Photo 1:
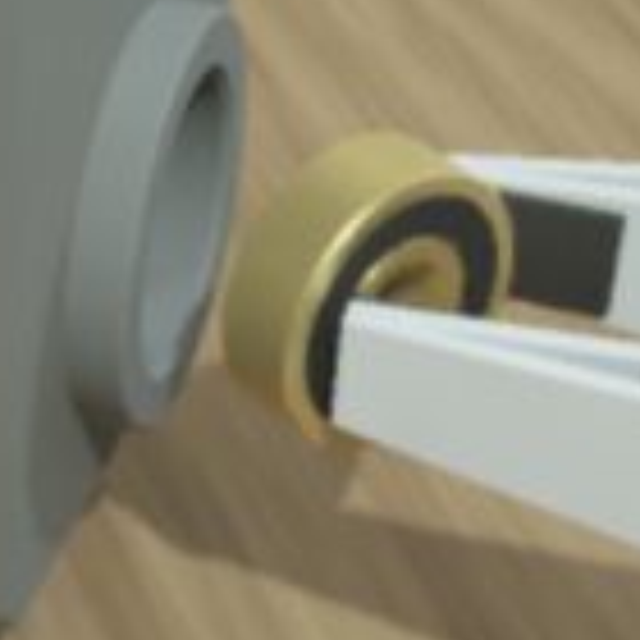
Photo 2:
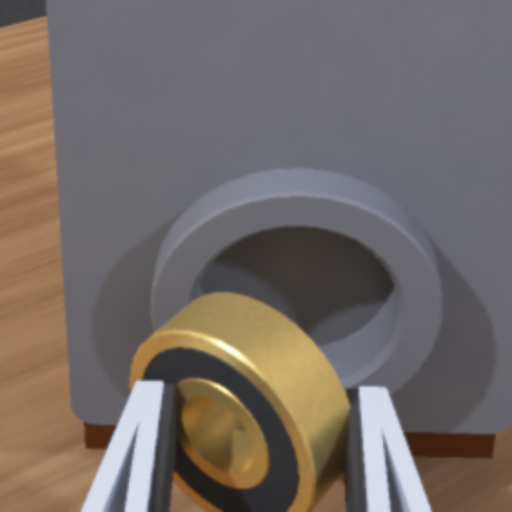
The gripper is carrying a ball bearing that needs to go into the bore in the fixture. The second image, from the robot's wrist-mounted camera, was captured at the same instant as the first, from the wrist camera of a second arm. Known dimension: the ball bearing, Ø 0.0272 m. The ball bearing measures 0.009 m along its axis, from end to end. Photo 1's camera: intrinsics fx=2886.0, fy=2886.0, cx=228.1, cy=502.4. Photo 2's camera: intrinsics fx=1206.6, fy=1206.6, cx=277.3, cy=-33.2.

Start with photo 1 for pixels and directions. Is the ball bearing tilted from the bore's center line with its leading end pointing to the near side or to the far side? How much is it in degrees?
far side, 30 degrees

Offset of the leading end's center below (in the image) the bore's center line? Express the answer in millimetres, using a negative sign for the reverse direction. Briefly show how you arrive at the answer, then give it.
Leading end at (337, 272), bore at (189, 222)
Gap along the axis ≈ 15.1 mm
Pushed straight in, it lands at (175, 239)
Its miss has a component of 18.8 px toward the bottom of the picture
Scale that way ≈ 11.05 px/mm
Offset = 18.8 / 11.05 = 1.7 mm
=> 1.7

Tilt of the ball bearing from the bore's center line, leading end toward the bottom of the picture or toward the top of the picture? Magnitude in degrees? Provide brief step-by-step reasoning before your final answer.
Leading end at (337, 272)
10 mm back along its center line: (414, 321)
If it were straight, that would be at (446, 294)
The difference has a component of 32.8 px toward the bottom of the picture
At about 11.42 px/mm, that's 32.8 / 11.42 = 2.9 mm
Its rear end leans asin(2.9 / 10) = 17° that way, so its leading end points toward the top of the picture
=> up, 17 degrees

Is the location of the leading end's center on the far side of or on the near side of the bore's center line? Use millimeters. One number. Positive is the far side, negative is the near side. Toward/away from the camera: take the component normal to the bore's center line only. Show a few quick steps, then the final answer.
Photo 1: leading end at (337, 272), bore at (189, 222)
Photo 2: leading end at (259, 391), bore at (296, 314)
Let g be the gap along the axis, d the offset away from photo 1's camera, and s the offset downward in photo 1
s ≈ 1.7 mm
In photo 1 it looks 13.8 mm out along the axis: 0.98 g + 0.21 d = 13.8
In photo 2 it looks -4.7 mm across the axis (right is positive): 0.82 d - 0.58 s = -4.7
Solving: g = 15.1 mm, d = -4.5 mm
=> -4.5
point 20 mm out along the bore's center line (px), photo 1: (401, 265)
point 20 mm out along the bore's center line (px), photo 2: (297, 429)
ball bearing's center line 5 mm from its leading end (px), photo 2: (235, 416)
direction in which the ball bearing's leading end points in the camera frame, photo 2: [0.56, -0.32, 0.76]
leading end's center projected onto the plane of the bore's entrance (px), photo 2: (261, 307)

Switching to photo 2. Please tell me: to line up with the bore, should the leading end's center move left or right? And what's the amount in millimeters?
right, 4.7 mm

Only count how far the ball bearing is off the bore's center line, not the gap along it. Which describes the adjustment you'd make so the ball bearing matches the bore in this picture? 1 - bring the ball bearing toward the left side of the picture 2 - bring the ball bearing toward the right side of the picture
2

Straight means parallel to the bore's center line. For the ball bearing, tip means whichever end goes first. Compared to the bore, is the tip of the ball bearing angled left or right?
Right.

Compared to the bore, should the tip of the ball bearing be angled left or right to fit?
Left.

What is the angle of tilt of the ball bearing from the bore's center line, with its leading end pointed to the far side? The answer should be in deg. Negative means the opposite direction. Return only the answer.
2
